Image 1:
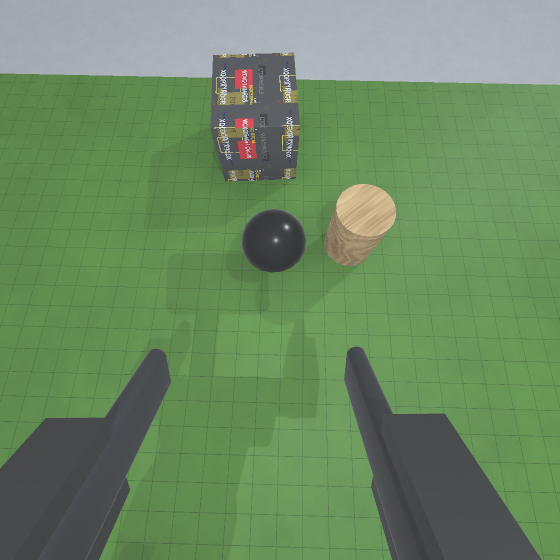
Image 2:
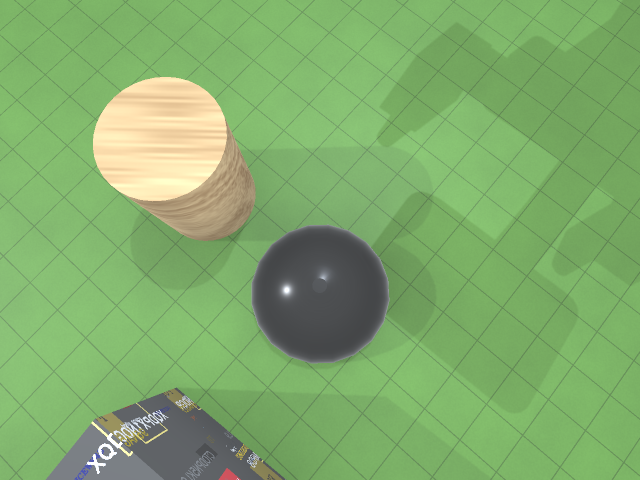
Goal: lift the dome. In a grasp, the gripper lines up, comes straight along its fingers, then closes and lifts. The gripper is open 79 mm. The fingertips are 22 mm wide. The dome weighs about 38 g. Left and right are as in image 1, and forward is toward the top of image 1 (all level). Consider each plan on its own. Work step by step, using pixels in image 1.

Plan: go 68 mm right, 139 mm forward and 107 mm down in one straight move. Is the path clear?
Path of the gripper's tip: (257, 366) to (340, 215)
Height above the table: 119 mm to 12 mm
After 117 mm, a finger hits the cylinder at (377, 236).
Answer: No

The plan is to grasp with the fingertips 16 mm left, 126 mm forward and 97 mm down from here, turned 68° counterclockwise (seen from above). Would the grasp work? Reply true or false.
Open fingertips: (233, 260) and (267, 187)
Their height above the table: 23 mm
Way in: clear.
The fingers overlap it by 20 mm from their tips.
They meet a corner or a slope.
That's too steep for friction to hold.
Answer: false

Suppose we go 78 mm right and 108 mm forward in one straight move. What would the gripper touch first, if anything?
Path of the gripper's tip: (257, 366) to (400, 165)
Height above the table: 119 mm to 119 mm
Nothing is in the way.
Answer: Nothing

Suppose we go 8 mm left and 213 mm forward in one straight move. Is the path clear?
Path of the gripper's tip: (257, 366) to (253, 36)
Height above the table: 119 mm to 119 mm
Nothing is in the way.
Answer: Yes.

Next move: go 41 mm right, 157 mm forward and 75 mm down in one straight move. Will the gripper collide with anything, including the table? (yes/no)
Path of the gripper's tip: (257, 366) to (315, 178)
Height above the table: 119 mm to 44 mm
After 121 mm, a finger hits the cylinder at (361, 228).
Answer: yes
